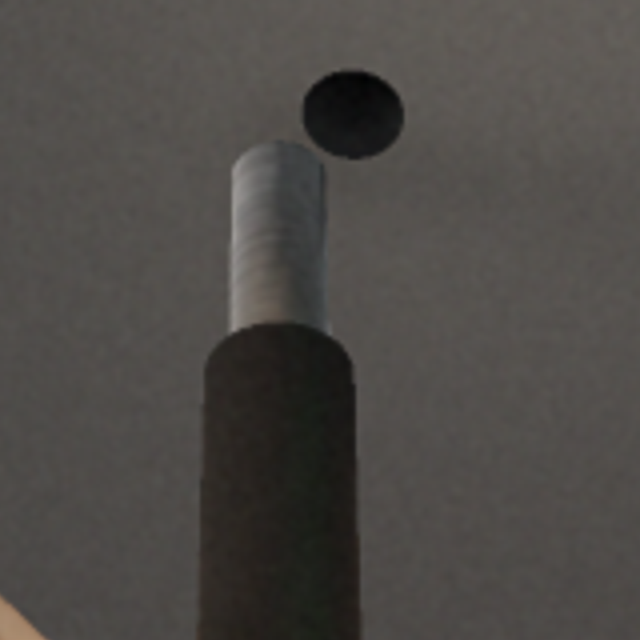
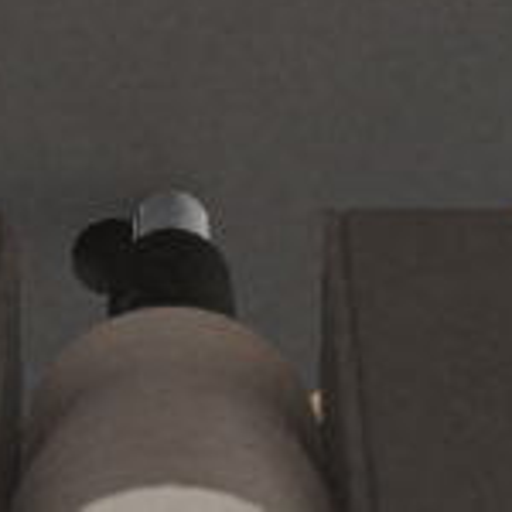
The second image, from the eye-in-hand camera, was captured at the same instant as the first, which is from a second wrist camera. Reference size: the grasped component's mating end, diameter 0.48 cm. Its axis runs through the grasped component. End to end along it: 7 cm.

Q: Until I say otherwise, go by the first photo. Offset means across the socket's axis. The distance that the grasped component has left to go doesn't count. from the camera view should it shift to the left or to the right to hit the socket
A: to the right
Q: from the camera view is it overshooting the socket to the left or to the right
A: to the left
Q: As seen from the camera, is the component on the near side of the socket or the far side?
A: far
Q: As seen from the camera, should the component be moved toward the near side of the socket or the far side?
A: near
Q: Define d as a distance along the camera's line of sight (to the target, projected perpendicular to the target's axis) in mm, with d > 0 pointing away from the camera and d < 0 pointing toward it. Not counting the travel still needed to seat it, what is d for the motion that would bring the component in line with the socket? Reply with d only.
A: -3
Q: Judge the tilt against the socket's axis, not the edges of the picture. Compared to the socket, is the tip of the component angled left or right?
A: Left.
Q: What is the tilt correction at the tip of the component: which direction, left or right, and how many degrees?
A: Right, 5°
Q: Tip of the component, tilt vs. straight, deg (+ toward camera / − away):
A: 10°
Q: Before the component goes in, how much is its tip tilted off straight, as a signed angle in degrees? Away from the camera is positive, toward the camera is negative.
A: -10°
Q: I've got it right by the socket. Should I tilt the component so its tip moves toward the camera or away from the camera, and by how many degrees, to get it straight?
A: Tip away from the camera, 10°
